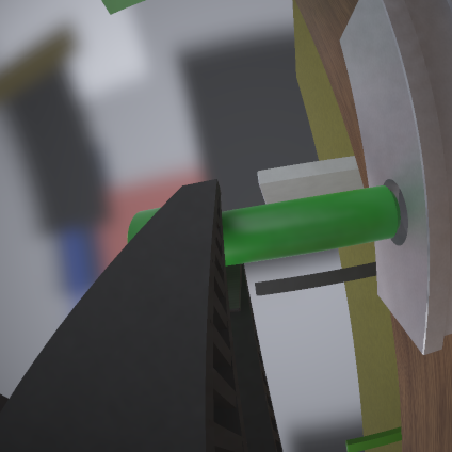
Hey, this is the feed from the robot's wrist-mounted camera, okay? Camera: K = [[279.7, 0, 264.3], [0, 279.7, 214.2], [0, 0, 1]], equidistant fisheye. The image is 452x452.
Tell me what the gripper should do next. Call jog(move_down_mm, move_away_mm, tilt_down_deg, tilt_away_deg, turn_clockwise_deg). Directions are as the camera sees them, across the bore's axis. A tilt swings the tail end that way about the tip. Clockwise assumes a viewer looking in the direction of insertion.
jog(0.7, -0.7, 0, 0, 0)
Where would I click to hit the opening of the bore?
(393, 212)
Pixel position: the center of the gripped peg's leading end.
(392, 210)
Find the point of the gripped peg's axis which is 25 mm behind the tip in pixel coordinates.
(320, 223)
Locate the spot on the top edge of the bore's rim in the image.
(387, 179)
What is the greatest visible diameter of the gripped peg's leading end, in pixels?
41
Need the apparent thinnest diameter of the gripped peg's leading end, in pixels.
15
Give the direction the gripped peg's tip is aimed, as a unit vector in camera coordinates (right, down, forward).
[0.98, -0.16, -0.07]
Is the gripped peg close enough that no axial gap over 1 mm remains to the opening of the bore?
Yes
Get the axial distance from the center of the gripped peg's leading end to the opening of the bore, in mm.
0
